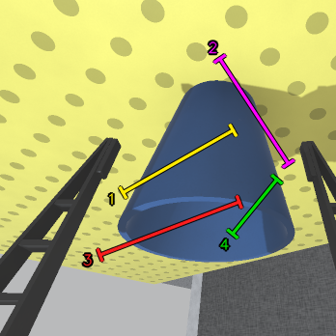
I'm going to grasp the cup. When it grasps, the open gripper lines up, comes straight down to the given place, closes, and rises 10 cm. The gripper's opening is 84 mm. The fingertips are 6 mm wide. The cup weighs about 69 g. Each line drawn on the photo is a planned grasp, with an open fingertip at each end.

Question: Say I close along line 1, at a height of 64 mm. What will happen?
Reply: It slips out as the fingers close.
